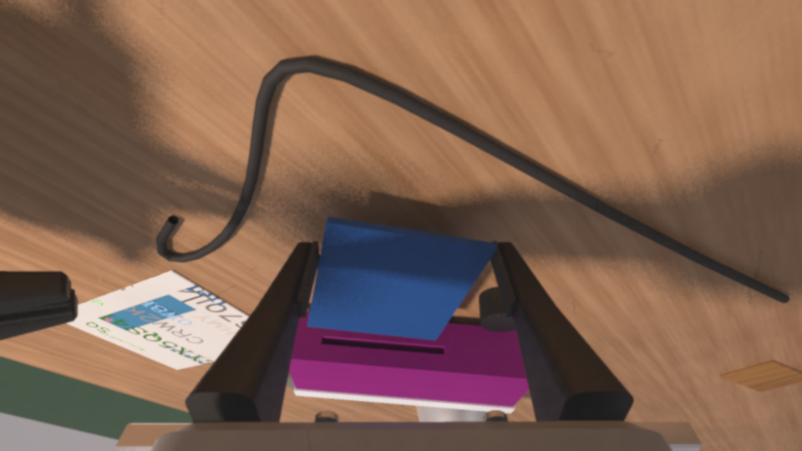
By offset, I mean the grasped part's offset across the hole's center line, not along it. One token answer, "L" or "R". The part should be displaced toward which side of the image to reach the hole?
R

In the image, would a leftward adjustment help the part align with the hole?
No

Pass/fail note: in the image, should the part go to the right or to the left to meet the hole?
To the right

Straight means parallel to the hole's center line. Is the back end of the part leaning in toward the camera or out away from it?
away

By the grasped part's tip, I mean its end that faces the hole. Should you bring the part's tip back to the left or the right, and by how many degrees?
The right, 10°

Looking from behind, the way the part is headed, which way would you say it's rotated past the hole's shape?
Counterclockwise.

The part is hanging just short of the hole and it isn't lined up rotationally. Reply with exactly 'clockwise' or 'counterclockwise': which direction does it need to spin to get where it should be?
clockwise

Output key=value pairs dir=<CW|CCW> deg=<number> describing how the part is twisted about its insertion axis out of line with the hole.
dir=CCW deg=4
